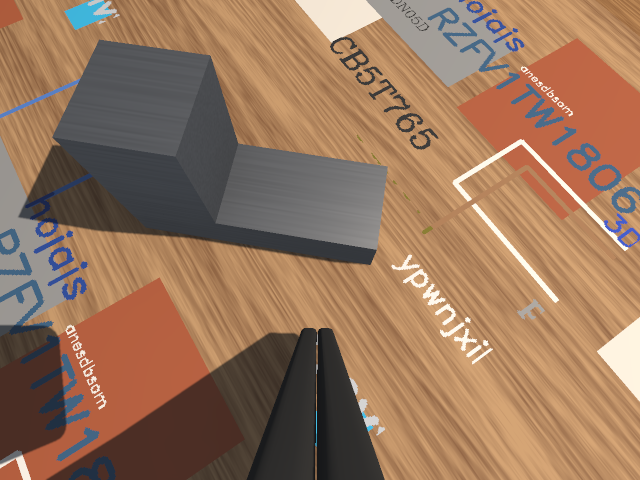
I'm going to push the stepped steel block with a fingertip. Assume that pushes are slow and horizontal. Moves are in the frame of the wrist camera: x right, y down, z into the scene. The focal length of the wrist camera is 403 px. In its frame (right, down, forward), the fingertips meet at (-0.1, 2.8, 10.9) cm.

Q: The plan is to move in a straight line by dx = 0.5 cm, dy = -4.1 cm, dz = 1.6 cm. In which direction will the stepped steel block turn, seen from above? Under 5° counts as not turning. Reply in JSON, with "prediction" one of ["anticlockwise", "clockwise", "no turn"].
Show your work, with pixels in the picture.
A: The push goes from (317, 344) to (334, 197).
In the picture, it goes mostly up.
The center of mass is at (221, 174). Projected to the push's height, it's at (228, 190).
The push's line passes right of the center of mass.
Pushing up, right of the center of mass, turns it counterclockwise.
Answer: {"prediction": "anticlockwise"}
